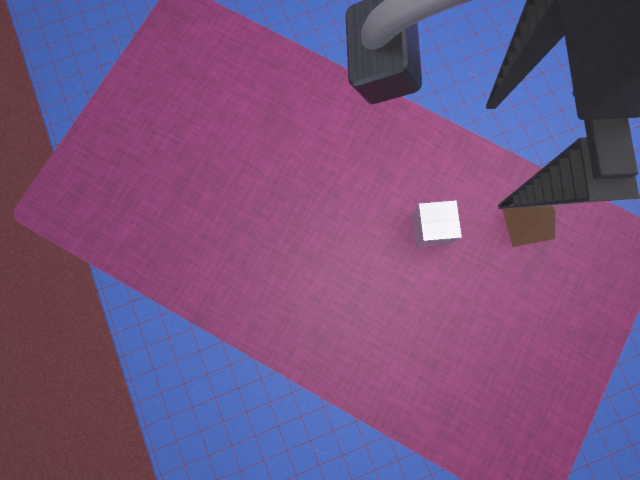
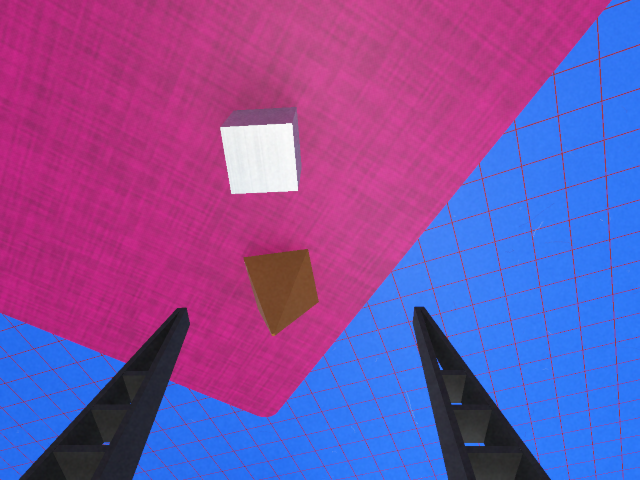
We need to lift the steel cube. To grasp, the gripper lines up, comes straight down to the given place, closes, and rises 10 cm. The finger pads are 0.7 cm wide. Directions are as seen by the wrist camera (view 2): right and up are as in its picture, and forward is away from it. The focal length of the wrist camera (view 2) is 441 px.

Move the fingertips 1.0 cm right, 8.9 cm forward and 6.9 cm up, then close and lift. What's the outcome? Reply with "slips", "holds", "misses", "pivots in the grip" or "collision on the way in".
collision on the way in

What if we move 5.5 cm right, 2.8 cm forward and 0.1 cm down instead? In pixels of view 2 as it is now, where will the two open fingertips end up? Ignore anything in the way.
[353, 306] and [542, 305]

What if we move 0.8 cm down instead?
[189, 340] and [414, 339]
